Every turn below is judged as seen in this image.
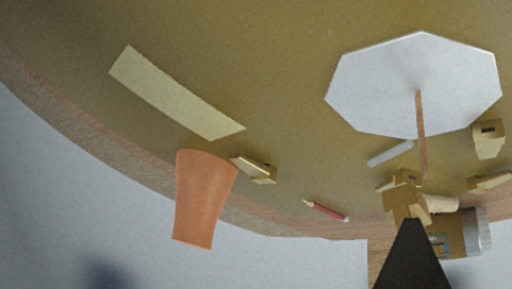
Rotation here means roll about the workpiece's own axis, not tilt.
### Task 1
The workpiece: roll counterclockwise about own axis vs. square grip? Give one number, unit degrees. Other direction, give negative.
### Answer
+19
